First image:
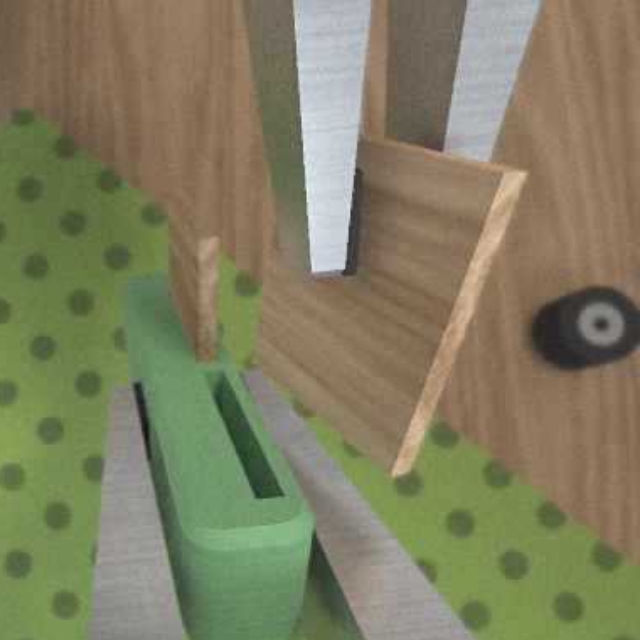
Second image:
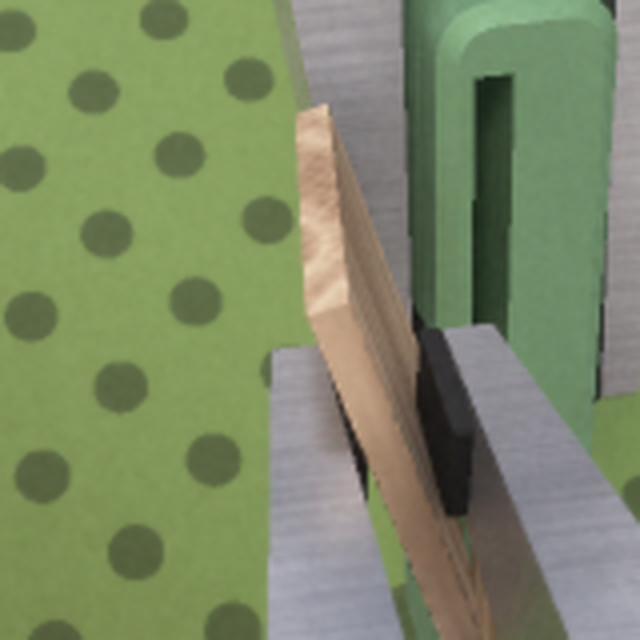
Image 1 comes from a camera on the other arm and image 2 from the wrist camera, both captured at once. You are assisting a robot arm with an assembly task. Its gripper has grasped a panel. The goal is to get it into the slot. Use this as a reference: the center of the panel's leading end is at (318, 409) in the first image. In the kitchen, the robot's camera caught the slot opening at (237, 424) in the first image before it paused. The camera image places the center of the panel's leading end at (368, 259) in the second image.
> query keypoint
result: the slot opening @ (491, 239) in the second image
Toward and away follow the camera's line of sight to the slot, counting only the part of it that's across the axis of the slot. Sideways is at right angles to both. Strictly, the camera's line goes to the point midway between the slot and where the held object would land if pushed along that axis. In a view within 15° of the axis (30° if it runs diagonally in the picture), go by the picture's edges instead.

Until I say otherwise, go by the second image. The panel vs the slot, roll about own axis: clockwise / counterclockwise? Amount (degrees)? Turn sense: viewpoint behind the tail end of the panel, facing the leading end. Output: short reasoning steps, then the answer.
Across its leading end, its midline runs from (353, 264) to (384, 253)
Matched to the slot, that would run from (352, 260) to (385, 257)
So it's rolled about 17° counterclockwise
Answer: counterclockwise, 17°
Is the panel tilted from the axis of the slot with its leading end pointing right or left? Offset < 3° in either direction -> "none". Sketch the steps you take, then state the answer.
Leading end at (368, 259)
30 mm back along its center line: (387, 395)
If it were straight, that would be at (422, 394)
The difference has a component of 31.4 px left
At about 9.97 px/mm, that's 31.4 / 9.97 = 3.1 mm
Its tail end leans asin(3.1 / 30) = 6° that way, so its leading end points right
Answer: right
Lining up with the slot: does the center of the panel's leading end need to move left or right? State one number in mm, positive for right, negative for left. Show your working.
Leading end at (368, 259), slot at (491, 239)
Gap along the axis ≈ 1.4 mm
Pushed straight in, it lands at (366, 253)
Its miss has a component of 118.6 px left
Scale that way ≈ 8.48 px/mm
Offset = 118.6 / 8.48 = 14.0 mm
Answer: 14.0
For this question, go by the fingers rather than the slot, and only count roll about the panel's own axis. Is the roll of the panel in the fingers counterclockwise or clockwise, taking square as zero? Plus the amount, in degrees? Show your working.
Across its leading end, its midline runs from (353, 264) to (384, 253)
Square in the fingers, that would run from (352, 260) to (385, 257)
So it's rolled about 17° counterclockwise
Answer: counterclockwise, 17°
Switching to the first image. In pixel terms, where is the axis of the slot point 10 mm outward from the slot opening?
(238, 378)
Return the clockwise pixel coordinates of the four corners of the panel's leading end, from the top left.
(249, 360), (265, 358), (409, 473), (389, 478)
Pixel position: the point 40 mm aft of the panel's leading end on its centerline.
(378, 185)
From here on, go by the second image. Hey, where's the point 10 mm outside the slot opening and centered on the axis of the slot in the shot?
(514, 278)
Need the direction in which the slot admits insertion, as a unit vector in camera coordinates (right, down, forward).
[-0.08, -0.52, 0.85]
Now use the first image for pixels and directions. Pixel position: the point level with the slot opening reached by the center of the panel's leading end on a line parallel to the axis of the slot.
(317, 415)
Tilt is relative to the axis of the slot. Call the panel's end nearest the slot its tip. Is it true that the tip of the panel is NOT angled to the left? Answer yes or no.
no
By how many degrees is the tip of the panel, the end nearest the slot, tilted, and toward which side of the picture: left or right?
6° to the left
